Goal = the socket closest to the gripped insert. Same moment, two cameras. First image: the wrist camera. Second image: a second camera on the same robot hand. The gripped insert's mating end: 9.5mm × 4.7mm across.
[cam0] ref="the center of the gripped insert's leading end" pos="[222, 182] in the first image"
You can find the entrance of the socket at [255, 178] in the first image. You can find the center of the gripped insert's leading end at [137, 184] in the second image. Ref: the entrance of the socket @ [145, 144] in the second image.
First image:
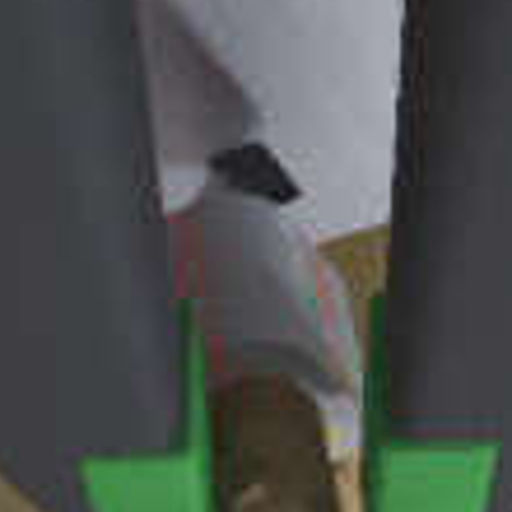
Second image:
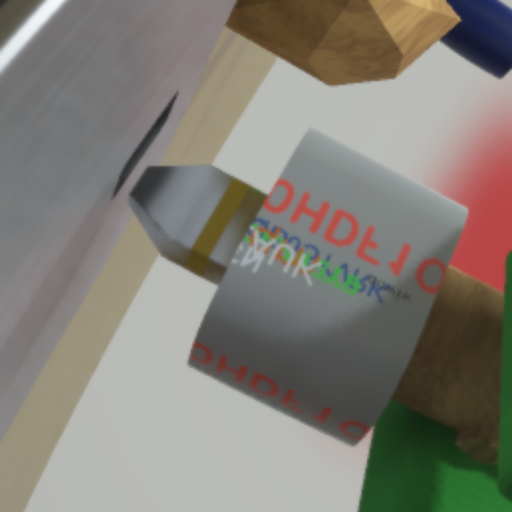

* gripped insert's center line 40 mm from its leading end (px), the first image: [277, 497]
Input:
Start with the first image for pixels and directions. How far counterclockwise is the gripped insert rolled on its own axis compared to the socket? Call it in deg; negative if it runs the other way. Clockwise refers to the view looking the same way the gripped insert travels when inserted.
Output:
+2
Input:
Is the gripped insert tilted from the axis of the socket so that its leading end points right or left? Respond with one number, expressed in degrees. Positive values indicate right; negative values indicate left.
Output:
-6
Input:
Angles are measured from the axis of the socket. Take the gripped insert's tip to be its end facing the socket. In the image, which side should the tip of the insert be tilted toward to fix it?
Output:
Right
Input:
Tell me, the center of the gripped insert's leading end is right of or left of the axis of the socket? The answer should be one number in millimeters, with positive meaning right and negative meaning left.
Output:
-3.6
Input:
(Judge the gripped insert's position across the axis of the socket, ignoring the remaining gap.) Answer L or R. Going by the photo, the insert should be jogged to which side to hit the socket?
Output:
R
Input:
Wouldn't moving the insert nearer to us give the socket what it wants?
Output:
No
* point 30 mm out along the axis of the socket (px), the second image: [402, 297]
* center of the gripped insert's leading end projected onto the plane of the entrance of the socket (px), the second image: [126, 177]
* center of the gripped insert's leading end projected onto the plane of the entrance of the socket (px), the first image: [222, 172]
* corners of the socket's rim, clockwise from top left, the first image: [208, 159], [257, 141], [301, 196], [253, 212]
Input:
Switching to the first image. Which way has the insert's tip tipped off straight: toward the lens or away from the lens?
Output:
Away from the lens, by 3°.
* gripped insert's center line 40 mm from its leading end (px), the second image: [493, 366]
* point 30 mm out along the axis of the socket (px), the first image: [268, 415]
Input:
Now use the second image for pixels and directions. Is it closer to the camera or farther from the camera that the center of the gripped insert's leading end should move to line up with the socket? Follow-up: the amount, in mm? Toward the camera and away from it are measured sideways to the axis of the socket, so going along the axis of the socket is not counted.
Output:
closer, 0.9 mm
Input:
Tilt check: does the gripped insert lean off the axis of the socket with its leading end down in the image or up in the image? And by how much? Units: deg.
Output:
down, 3°
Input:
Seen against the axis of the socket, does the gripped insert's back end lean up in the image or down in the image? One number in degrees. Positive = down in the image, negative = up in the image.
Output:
-3
